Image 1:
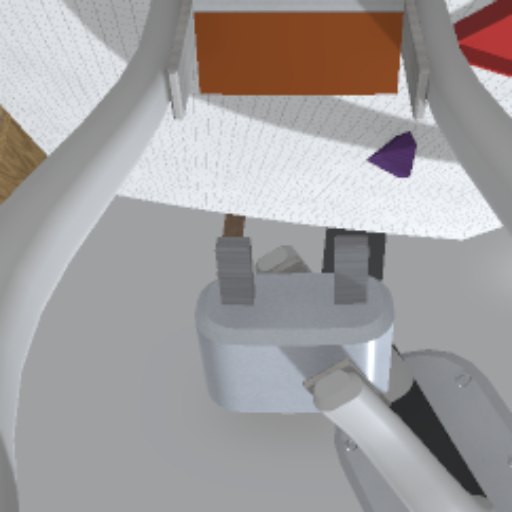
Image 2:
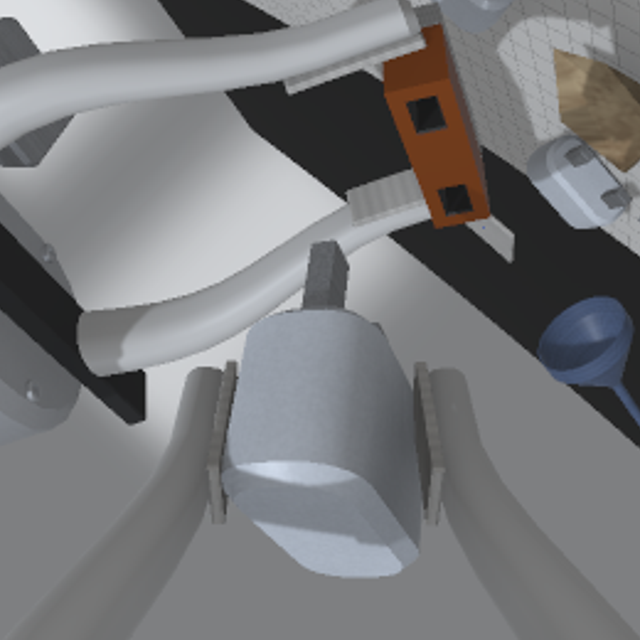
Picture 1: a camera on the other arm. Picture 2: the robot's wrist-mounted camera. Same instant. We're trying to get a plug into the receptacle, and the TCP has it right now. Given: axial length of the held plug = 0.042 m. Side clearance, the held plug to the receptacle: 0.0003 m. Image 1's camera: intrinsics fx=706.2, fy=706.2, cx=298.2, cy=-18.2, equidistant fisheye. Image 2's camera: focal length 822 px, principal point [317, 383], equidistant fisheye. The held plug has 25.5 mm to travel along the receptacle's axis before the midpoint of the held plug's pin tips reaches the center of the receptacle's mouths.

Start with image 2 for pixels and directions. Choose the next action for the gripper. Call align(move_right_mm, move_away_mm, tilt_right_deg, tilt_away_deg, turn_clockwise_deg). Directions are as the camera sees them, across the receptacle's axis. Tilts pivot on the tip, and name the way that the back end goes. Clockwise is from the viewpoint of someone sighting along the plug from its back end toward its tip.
align(16.3, -5.3, 5, 0, 1)
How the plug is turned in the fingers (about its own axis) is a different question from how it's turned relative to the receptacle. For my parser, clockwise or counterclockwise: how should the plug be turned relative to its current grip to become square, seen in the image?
clockwise
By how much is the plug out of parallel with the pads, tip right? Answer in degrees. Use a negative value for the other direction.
6
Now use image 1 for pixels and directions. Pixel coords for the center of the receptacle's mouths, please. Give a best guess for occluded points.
[298, 78]
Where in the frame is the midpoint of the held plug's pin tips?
[291, 242]
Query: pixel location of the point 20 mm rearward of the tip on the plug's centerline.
[294, 315]
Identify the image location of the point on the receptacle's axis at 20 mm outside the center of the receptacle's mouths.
[298, 163]
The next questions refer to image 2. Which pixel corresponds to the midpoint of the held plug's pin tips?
[353, 294]
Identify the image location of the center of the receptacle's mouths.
[442, 160]
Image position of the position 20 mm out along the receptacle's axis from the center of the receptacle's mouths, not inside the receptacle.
[450, 244]
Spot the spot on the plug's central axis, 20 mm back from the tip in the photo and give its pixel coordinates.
[341, 399]
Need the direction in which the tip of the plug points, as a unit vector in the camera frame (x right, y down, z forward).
[0.12, -0.86, 0.51]
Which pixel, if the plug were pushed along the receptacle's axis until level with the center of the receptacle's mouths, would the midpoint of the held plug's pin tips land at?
[353, 184]
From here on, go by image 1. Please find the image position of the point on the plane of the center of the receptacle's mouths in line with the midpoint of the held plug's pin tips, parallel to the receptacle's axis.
[291, 132]
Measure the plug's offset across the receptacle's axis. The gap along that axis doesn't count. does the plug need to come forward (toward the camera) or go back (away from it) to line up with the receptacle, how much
back, 17.0 mm
